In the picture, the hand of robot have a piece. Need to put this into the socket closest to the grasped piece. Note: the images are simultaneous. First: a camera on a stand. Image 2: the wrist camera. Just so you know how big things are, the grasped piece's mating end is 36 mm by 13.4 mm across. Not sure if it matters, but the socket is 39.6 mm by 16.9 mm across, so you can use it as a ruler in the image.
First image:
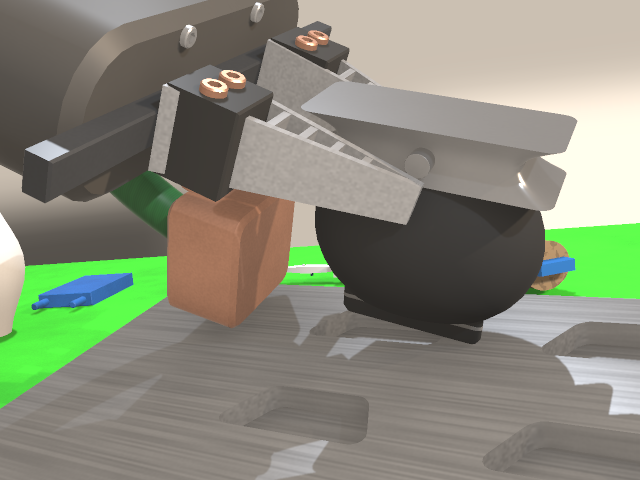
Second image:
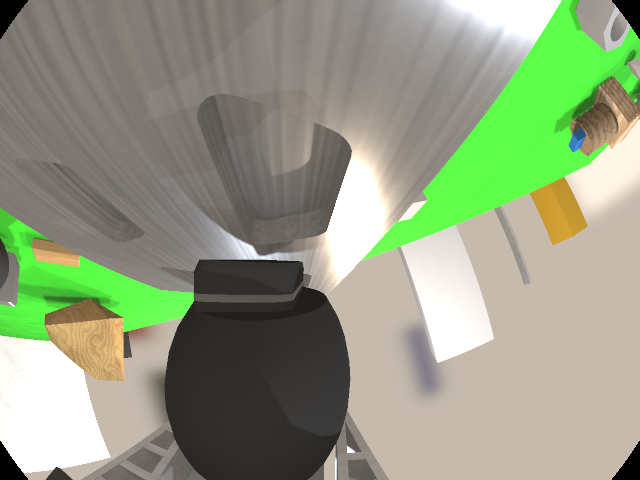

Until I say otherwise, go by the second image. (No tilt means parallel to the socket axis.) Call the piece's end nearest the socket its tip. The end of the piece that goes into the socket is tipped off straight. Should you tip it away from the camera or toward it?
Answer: away
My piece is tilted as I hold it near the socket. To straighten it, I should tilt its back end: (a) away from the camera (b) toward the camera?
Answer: b
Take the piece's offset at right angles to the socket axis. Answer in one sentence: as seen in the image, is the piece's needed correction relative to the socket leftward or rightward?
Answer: Its needed correction is rightward.
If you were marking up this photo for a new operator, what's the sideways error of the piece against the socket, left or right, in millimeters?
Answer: Left, 2 mm
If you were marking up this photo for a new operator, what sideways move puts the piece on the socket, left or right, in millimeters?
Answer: Right, 2 mm
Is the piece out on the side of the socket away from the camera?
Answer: Yes
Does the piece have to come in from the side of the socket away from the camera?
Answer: Yes
